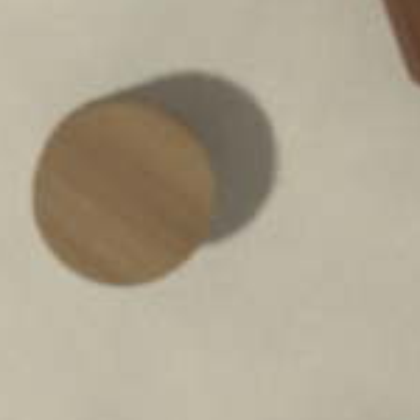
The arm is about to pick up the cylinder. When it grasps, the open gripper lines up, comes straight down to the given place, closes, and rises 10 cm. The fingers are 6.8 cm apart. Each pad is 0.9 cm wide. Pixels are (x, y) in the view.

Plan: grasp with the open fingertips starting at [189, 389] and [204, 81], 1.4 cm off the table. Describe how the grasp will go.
It slips out as the fingers close.
